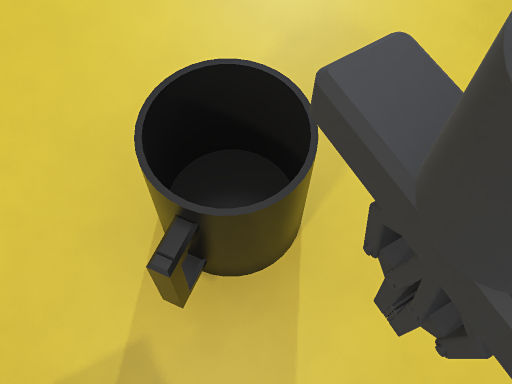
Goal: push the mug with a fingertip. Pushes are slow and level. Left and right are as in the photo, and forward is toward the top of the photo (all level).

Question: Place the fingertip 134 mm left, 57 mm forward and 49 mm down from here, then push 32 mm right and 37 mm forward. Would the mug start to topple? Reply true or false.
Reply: false
